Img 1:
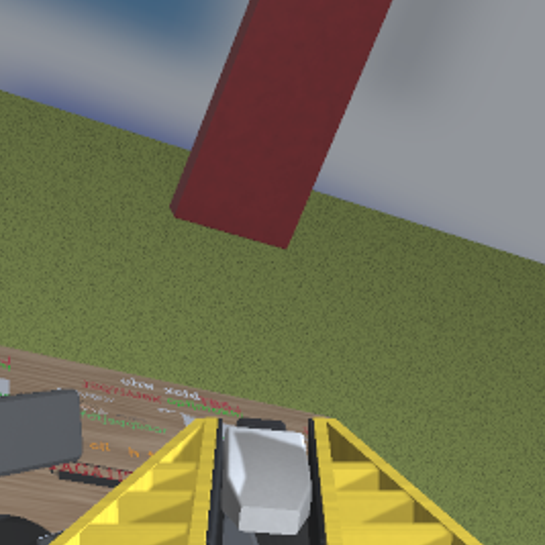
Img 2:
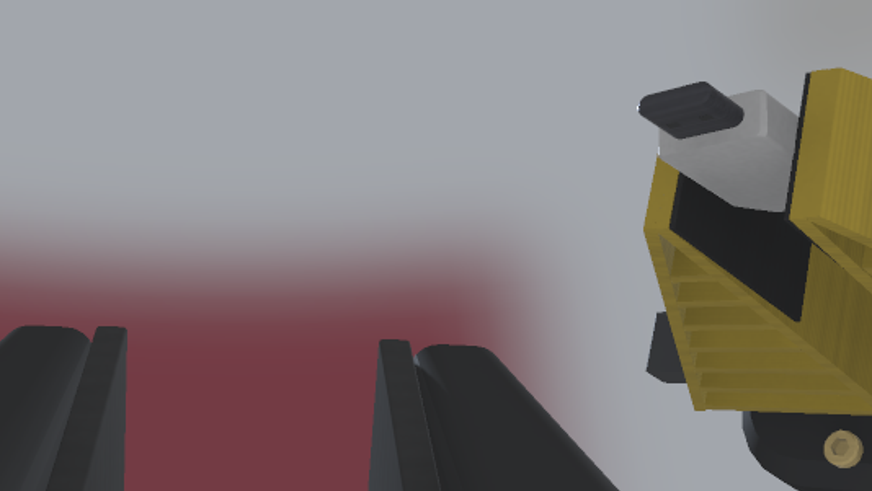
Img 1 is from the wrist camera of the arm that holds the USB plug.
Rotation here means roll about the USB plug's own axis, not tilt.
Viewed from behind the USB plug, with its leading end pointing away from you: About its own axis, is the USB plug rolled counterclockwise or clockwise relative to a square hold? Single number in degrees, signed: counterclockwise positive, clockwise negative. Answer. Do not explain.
-6
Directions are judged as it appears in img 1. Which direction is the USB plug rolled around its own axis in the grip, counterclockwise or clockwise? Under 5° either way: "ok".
Clockwise
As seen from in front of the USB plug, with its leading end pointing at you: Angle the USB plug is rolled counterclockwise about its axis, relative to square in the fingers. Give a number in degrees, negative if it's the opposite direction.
6
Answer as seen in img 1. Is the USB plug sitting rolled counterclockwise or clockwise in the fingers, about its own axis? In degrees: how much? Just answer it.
Clockwise, 6°
